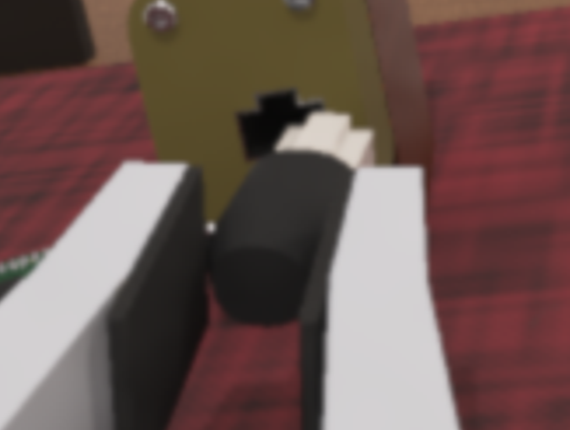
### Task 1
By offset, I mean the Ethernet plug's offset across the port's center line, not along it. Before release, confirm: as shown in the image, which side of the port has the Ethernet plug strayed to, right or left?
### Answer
Right
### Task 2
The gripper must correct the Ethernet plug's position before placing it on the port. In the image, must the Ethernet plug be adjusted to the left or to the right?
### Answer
To the left
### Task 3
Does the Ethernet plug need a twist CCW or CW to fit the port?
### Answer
It needs a 10° twist CCW.
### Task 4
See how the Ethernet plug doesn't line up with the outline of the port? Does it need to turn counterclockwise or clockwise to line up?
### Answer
counterclockwise
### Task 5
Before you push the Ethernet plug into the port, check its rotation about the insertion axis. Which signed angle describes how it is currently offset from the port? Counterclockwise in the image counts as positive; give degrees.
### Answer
-10°
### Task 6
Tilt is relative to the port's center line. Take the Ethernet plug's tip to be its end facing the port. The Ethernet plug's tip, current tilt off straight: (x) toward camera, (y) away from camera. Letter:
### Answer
x
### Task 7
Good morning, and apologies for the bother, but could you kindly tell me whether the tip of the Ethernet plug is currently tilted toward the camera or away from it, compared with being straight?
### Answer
Toward
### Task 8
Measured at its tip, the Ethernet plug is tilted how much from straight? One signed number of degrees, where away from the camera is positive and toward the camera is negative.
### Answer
-3°
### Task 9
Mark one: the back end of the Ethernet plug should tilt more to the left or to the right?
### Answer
right
